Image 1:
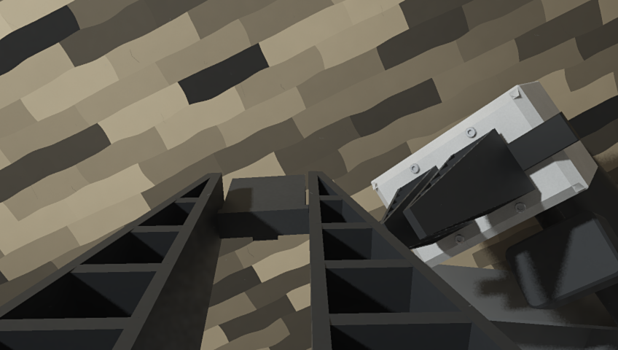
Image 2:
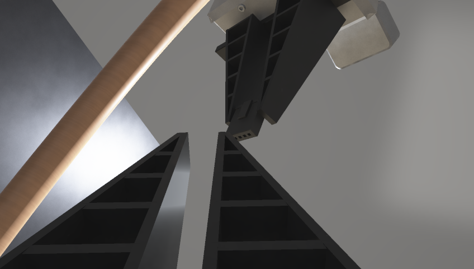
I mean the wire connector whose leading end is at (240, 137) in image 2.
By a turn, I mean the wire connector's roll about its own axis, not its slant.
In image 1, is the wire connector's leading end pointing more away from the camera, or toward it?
away
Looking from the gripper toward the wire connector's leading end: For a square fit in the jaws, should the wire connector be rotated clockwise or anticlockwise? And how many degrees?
clockwise, 2°
